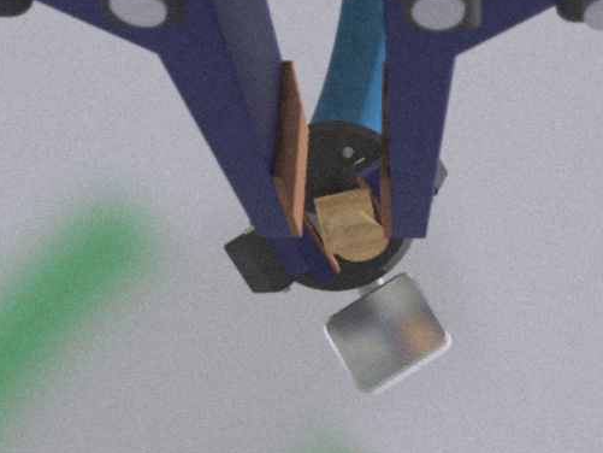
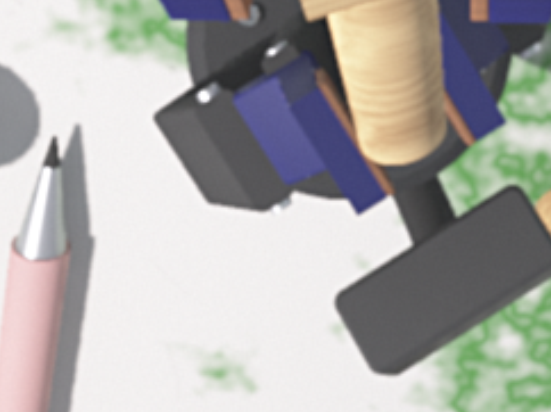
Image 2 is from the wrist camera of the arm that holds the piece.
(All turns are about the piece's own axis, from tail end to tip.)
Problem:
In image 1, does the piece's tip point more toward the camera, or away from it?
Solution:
toward

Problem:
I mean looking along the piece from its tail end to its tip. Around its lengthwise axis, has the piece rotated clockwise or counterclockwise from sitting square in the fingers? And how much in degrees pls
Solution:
counterclockwise, 19 degrees

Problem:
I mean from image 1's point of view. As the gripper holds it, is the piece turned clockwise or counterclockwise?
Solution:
clockwise

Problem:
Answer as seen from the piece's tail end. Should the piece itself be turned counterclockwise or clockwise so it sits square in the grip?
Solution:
clockwise
